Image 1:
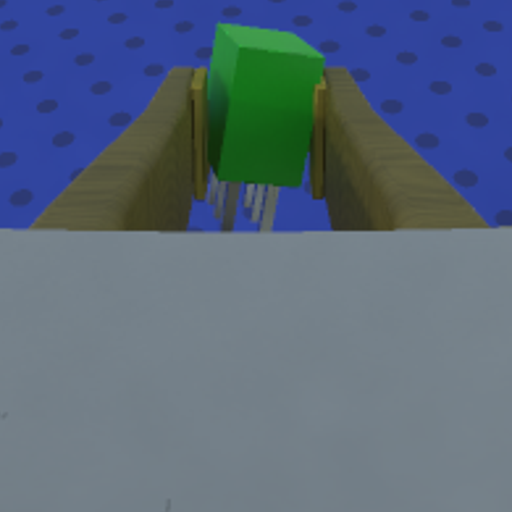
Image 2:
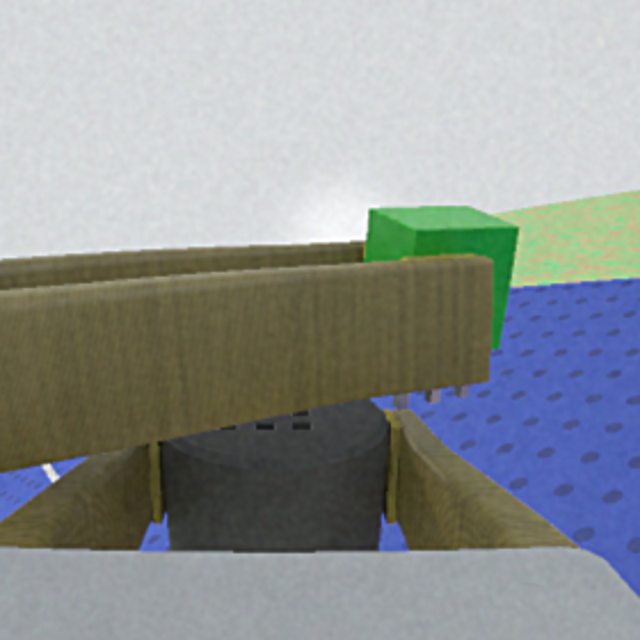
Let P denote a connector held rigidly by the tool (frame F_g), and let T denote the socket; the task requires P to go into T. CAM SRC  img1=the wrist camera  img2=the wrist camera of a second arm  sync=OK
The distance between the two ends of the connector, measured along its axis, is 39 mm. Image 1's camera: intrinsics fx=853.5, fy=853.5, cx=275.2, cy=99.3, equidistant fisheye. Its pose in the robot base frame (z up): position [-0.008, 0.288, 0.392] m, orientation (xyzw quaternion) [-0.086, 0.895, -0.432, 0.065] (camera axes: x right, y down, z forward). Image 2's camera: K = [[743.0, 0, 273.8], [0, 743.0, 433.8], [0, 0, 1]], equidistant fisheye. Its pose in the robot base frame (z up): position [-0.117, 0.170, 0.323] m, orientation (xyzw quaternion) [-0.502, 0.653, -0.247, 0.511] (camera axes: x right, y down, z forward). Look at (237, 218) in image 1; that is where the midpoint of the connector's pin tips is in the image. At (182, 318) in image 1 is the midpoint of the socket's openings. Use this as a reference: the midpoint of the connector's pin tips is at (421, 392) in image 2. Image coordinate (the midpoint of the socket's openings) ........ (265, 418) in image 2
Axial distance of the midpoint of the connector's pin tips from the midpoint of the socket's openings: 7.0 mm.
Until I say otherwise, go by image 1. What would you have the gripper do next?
Swing the connector's rear end 7° left, pivoting on its tip. Turn it 24° clockwise, as seen from its rear end. Shift the connector 10 mm left and 32 mm towards the camera. Then push it straight in.
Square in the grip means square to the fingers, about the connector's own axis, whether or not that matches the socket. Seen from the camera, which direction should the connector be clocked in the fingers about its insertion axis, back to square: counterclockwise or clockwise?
clockwise
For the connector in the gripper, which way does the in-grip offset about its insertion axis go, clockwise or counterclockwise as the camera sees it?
counterclockwise
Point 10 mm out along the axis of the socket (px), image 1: (183, 269)
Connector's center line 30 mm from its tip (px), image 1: (260, 81)
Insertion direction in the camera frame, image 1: [-0.05, 0.97, 0.24]
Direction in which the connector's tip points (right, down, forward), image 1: [-0.17, 0.96, 0.22]
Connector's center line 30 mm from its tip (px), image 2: (439, 259)
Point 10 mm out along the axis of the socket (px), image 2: (264, 375)
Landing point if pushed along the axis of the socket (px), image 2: (418, 422)
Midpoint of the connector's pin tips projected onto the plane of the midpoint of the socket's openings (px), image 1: (236, 248)
